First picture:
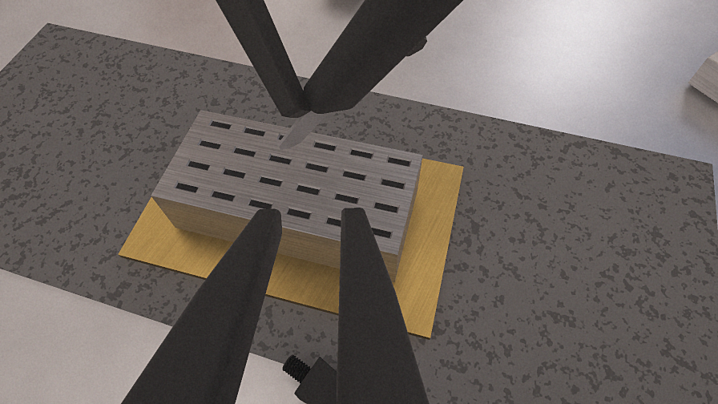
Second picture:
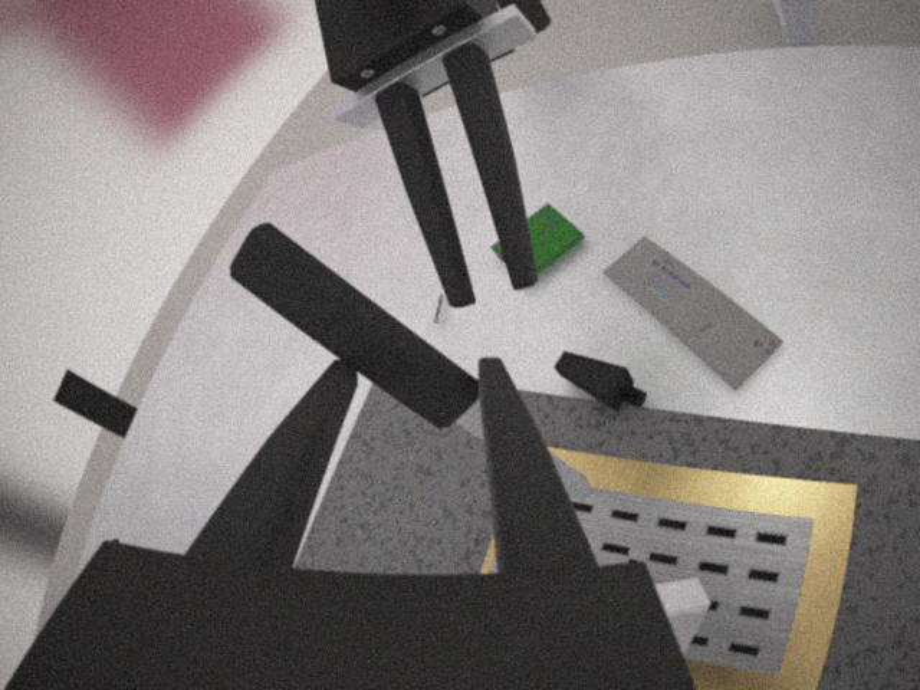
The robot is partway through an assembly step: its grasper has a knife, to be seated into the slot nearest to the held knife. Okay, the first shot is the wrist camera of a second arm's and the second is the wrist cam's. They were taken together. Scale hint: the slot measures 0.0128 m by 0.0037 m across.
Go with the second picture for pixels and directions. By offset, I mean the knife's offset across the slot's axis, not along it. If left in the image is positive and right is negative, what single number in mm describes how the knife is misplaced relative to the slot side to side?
+1 mm
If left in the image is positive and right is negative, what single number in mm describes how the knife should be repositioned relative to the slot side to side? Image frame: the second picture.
-1 mm
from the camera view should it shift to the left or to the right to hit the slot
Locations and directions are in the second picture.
to the right
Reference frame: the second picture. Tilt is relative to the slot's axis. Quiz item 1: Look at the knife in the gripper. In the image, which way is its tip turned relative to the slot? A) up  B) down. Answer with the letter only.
B
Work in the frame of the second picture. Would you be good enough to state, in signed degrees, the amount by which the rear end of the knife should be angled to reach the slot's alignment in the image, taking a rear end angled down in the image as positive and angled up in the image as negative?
+20°
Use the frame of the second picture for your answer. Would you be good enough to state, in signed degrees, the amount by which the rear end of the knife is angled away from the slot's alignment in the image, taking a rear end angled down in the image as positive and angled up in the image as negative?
-20°
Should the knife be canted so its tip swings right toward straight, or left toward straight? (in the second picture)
Left
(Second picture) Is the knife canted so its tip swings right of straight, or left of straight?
Right
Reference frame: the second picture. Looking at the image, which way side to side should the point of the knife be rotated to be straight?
Left
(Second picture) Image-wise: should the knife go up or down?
Up
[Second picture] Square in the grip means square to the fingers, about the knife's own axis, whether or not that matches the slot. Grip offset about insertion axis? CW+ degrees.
+6°
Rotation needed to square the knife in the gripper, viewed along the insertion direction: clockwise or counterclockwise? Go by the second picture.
Counterclockwise
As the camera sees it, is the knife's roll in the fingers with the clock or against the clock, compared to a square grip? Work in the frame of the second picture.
with the clock
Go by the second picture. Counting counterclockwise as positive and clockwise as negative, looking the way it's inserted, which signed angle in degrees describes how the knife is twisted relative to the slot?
38°
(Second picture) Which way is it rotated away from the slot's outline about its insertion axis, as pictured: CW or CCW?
CCW
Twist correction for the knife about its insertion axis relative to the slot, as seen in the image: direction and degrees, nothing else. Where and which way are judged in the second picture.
clockwise 38°
